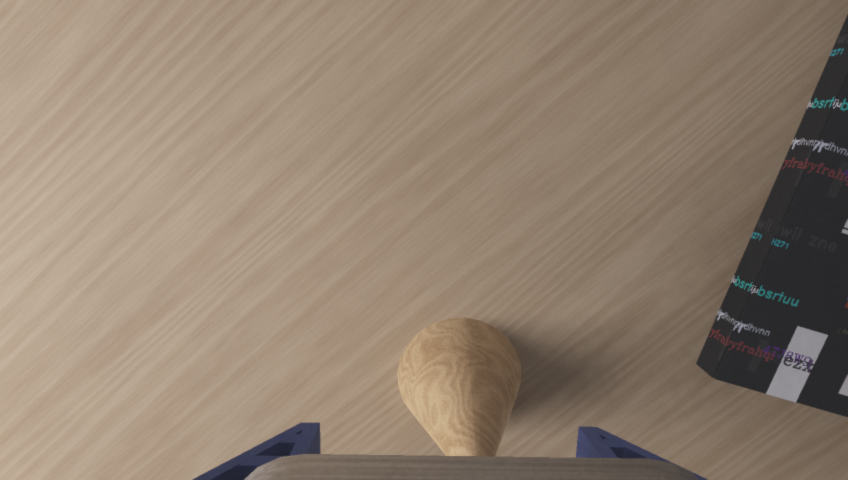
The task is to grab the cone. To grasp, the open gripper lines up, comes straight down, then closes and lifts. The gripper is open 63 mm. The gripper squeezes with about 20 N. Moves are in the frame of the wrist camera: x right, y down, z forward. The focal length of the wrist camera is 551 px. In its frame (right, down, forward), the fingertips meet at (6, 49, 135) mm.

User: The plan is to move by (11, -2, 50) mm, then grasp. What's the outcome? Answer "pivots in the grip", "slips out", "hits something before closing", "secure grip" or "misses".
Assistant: misses

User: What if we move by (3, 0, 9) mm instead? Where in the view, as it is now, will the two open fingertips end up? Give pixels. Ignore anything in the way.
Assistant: (340, 427) and (580, 430)
